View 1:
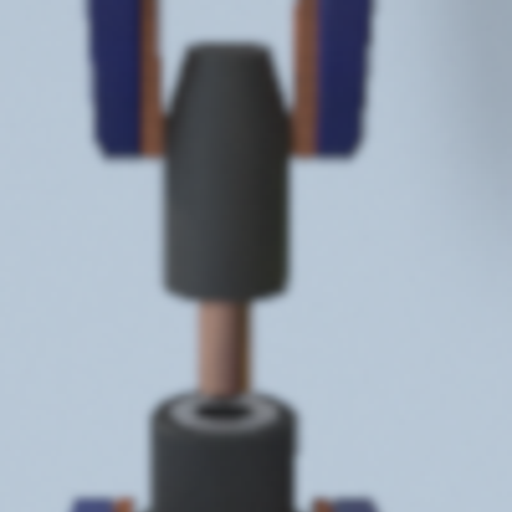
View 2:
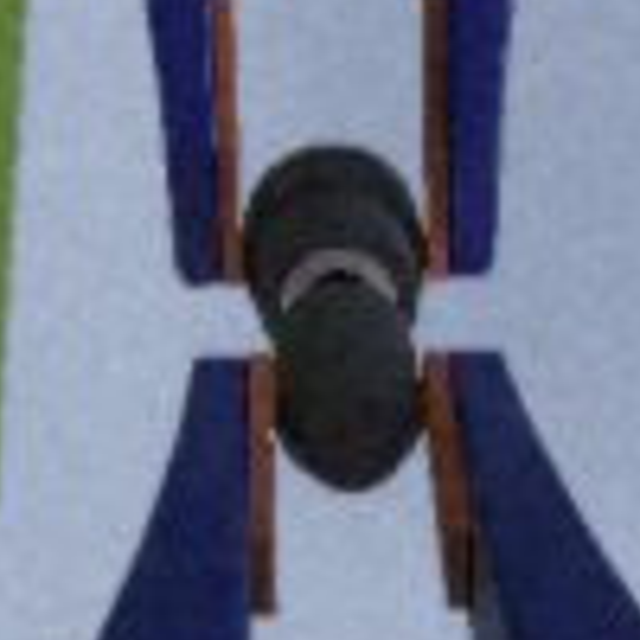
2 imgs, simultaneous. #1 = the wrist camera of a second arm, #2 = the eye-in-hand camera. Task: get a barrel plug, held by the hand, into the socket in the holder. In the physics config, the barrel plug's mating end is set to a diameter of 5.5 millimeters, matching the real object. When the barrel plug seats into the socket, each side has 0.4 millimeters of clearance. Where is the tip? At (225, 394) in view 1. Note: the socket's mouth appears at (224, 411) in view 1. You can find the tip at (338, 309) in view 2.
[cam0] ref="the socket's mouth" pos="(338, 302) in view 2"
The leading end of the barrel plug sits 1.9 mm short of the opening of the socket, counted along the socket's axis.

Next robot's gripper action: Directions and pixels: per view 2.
It's lined up and straight, so slide it straight in.
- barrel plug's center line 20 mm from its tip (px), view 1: (227, 194)
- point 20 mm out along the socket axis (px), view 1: (226, 214)
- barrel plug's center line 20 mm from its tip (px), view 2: (345, 384)
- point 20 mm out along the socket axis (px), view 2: (346, 376)
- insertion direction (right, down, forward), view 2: [-0.01, -0.31, 0.95]
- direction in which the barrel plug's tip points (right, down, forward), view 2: [-0.01, -0.32, 0.95]
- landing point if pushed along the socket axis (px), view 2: (337, 303)
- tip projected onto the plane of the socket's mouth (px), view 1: (225, 411)
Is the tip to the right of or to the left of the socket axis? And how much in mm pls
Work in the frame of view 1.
0.1 mm right
